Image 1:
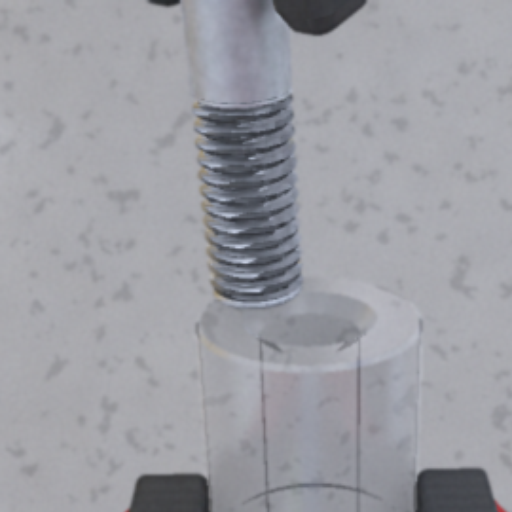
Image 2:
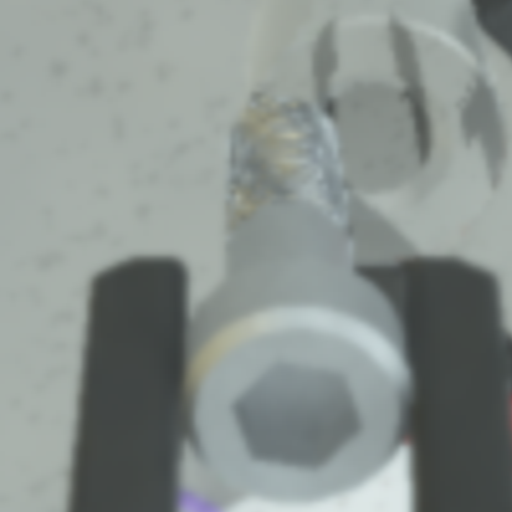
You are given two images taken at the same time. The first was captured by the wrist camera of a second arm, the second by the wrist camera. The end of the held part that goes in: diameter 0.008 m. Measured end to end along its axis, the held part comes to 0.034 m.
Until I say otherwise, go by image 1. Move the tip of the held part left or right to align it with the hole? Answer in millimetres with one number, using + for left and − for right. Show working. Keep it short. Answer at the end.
Tip at [257, 289], hole at [309, 317]
Gap along the axis ≈ 0.6 mm
Pushed straight in, it lands at [257, 296]
Its miss has a component of 51.2 px left
Scale that way ≈ 12.14 px/mm
Offset = 51.2 / 12.14 = 4.2 mm
Final answer: -4.2
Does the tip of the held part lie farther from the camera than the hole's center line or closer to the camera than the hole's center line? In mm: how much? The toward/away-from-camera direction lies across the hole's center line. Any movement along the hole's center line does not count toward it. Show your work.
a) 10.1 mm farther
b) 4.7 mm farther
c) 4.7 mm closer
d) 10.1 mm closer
Image 1: tip at [257, 289], hole at [309, 317]
Image 2: tip at [282, 147], hole at [374, 145]
Let g be the gap along the axis, d the offset away from image 1's camera, and s the offset to the right in image 1
s ≈ -4.2 mm
In image 1 it looks 2.4 mm out along the axis: 0.92 g + 0.4 d + 0.01 s = 2.4
In image 2 it looks -0.6 mm out along the axis: 0.35 g - 0.71 d - 0.61 s = -0.6
Solving: g = 0.6 mm, d = 4.7 mm
Final answer: b
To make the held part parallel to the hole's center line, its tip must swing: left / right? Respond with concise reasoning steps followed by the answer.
Tip at [257, 289]
20 mm back along its center line: [237, 43]
If it were straight, that would be at [245, 39]
The difference has a component of 7.9 px left
At about 13.49 px/mm, that's 7.9 / 13.49 = 0.6 mm
Its back end leans asin(0.6 / 20) = 2° that way, so its tip points right
Final answer: left
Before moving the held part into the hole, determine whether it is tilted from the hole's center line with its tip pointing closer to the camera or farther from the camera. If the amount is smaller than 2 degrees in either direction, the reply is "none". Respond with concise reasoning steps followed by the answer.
If it were straight, the held part would be seen about 68° from end-on
It's seen about 64° from end-on
Its back end leans 68 - 64 = 4° closer to the camera, so its tip points farther from the camera
Final answer: farther
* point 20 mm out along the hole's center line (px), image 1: [304, 60]
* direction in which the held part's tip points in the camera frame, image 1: [0.02, 0.82, 0.58]
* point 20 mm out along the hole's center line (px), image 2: [387, 264]
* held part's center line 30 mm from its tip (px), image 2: [294, 373]
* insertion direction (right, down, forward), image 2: [0.00, -0.41, 0.91]
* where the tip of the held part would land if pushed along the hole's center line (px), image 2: [282, 144]
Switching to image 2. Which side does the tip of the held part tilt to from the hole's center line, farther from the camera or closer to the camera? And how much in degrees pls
closer, 4 degrees
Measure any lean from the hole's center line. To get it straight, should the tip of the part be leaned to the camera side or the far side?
Lean it 4° to the far side.
